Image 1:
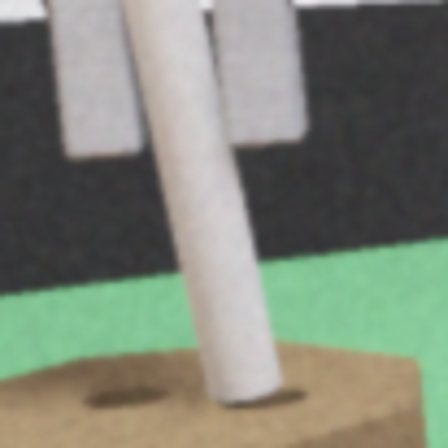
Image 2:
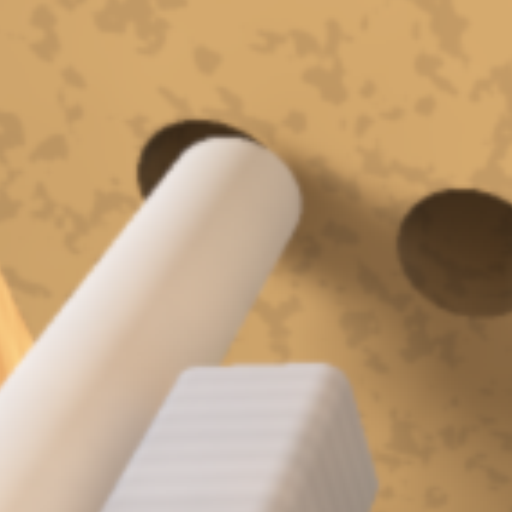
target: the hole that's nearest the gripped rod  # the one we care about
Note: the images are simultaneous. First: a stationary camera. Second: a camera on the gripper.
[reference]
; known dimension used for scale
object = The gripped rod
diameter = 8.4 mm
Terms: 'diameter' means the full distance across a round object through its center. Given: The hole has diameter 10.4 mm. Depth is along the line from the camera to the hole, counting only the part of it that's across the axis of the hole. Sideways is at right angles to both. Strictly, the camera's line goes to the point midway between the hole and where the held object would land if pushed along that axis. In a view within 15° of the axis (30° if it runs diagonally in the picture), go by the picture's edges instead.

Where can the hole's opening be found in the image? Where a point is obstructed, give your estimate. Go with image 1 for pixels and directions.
(262, 398)

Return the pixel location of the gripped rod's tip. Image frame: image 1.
(245, 389)

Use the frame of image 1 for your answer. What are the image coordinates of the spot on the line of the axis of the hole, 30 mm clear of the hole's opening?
(235, 139)

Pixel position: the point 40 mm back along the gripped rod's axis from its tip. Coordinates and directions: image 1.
(172, 52)

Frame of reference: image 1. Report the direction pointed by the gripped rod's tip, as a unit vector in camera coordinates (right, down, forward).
[0.16, 0.91, 0.37]

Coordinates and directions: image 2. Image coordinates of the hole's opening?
(215, 189)

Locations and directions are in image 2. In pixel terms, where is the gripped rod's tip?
(236, 197)

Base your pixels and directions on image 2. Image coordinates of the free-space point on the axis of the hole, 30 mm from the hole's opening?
(22, 464)

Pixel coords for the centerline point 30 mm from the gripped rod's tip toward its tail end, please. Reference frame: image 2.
(82, 430)

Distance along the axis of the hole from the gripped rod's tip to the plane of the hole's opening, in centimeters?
0.13 cm

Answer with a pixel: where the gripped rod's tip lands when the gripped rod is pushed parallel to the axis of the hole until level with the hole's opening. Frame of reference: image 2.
(242, 187)

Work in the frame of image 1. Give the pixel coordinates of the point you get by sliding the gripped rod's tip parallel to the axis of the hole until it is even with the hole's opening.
(246, 399)

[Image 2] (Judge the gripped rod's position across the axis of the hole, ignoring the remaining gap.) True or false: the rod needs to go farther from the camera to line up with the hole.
True

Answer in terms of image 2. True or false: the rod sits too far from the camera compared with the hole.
False

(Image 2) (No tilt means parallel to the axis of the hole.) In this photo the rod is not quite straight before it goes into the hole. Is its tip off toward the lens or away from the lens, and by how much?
Away from the lens, 7°

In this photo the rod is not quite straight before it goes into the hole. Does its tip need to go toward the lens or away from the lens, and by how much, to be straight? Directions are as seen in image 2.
Toward the lens, 7°

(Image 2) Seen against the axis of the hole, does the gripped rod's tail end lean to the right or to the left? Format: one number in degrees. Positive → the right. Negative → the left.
0

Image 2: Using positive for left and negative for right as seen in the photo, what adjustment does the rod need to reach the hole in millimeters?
+1.3 mm

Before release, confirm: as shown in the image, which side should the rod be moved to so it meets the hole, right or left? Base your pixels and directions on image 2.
Left

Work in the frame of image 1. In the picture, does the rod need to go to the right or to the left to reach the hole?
It needs to go to the right.

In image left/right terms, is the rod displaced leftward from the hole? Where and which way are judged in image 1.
Yes

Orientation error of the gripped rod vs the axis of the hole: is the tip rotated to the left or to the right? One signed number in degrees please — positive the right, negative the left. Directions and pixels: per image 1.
6
